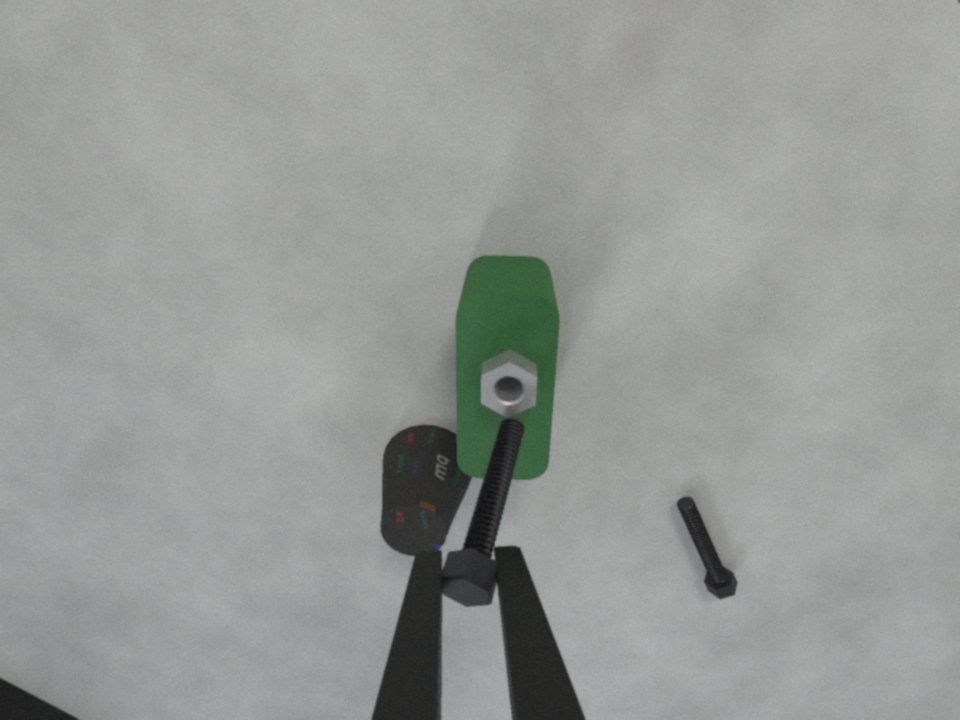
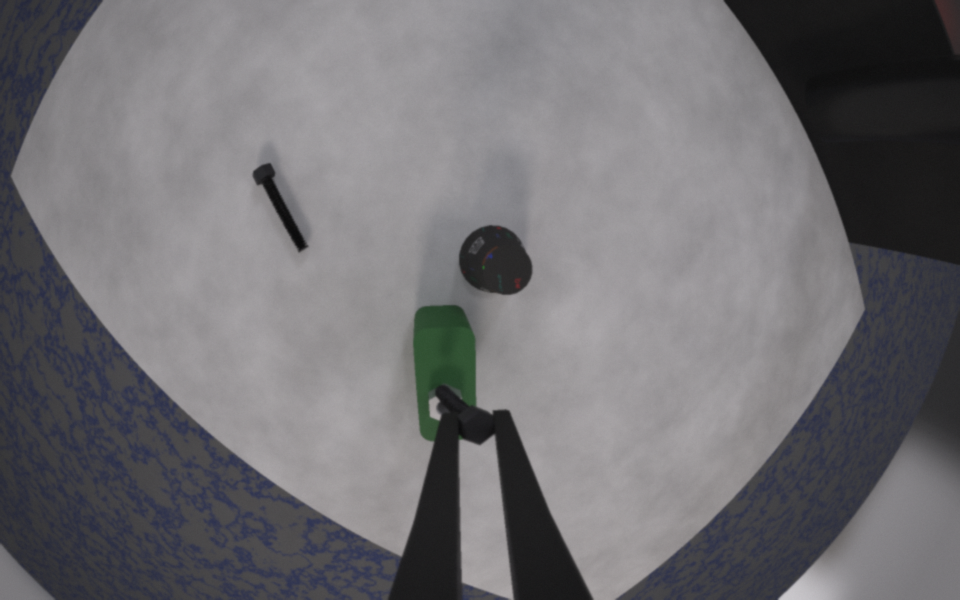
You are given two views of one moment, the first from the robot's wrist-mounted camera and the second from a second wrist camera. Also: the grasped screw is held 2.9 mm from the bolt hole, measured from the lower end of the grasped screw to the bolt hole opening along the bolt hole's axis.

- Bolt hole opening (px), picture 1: (508, 390)
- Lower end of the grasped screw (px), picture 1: (512, 425)
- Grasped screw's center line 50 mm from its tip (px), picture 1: (473, 566)
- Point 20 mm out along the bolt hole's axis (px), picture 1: (508, 425)
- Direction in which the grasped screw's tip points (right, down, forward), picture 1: [0.24, -0.61, 0.76]
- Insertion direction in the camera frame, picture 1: [0.05, -0.44, 0.90]
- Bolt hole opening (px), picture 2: (446, 407)
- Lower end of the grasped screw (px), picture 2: (442, 392)
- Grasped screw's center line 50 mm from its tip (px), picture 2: (473, 422)
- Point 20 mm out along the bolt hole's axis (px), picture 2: (449, 428)
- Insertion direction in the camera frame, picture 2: [-0.16, -0.21, 0.97]
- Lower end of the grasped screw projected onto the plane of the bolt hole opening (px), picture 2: (441, 389)
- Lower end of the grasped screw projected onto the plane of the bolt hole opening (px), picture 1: (512, 420)

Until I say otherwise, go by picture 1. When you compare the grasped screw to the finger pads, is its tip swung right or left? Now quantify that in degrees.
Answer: Right, 18°

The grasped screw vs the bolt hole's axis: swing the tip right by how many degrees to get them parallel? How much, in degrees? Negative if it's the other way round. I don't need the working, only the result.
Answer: -11

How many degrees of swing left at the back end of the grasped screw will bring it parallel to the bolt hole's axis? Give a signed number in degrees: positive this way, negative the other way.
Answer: -11

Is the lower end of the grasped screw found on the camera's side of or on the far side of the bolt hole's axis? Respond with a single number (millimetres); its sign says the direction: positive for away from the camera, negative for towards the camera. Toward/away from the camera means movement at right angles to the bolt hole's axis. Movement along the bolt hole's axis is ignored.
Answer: 11.0

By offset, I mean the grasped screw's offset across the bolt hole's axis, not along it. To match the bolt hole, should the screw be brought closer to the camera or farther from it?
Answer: Closer

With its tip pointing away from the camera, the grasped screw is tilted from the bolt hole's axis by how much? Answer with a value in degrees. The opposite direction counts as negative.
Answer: -12
